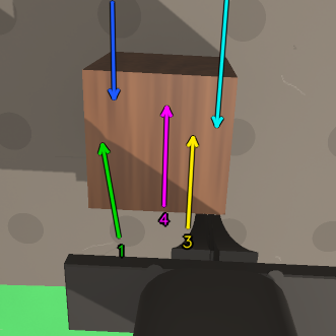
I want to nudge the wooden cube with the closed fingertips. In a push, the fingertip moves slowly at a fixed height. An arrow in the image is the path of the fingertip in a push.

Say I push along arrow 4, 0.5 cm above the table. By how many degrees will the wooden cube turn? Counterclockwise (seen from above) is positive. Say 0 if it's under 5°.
0

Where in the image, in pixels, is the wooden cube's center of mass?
[163, 126]

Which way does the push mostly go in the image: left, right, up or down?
up

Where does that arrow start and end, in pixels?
From [163, 205] to [166, 107]
